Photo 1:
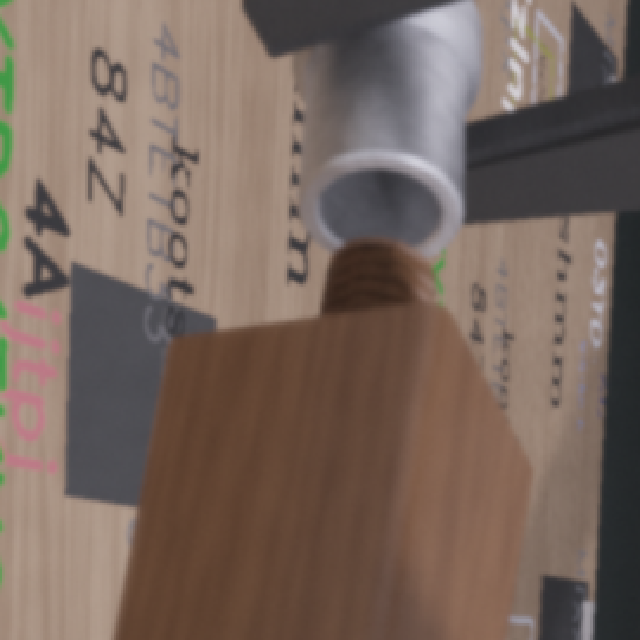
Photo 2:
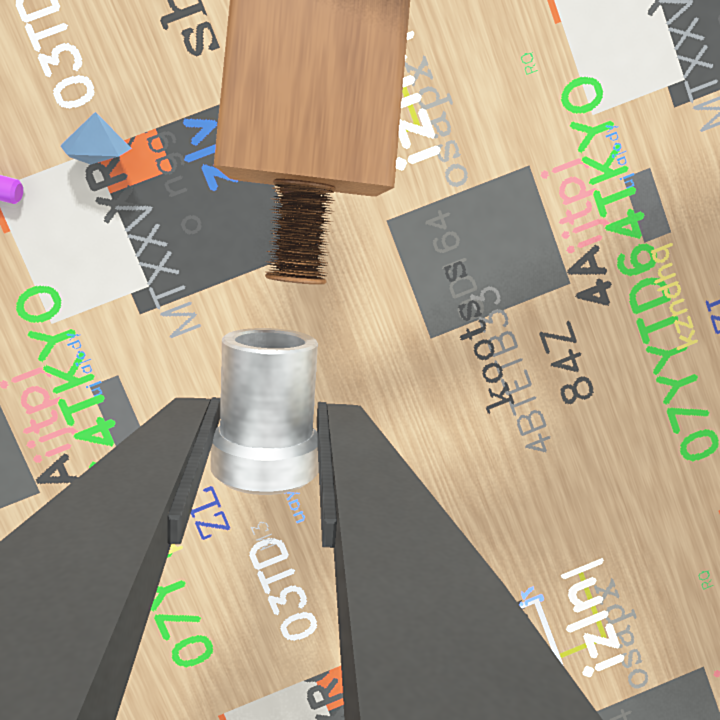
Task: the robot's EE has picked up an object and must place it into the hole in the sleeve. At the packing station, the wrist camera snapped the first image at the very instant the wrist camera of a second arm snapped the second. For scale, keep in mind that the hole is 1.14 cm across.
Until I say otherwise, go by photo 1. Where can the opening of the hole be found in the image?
(379, 215)
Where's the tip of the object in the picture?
(382, 272)
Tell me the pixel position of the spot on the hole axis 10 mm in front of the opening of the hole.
(375, 302)
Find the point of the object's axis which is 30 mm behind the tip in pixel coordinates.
(331, 566)
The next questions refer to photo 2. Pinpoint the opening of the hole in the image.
(270, 338)
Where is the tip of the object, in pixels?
(295, 281)
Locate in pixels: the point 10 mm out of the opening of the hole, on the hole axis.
(272, 277)
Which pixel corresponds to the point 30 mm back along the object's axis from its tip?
(314, 78)
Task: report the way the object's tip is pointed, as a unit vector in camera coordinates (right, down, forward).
[-0.11, 0.98, 0.18]
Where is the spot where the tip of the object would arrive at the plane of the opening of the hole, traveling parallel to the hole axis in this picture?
(292, 343)
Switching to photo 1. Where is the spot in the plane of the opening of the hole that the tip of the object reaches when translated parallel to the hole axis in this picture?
(387, 183)
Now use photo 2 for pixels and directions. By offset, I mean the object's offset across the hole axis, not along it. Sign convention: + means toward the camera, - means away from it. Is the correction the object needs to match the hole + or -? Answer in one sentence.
The correction is -.
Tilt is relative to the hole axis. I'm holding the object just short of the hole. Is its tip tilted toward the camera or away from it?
Toward the camera.
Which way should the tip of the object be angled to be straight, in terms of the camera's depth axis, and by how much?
Away from the camera, 5°
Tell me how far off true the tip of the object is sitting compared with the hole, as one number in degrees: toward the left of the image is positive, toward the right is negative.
3°
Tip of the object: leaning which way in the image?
Left
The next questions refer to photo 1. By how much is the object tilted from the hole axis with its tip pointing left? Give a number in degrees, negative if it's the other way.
-6
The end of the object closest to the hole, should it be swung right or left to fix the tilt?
It should be swung left.
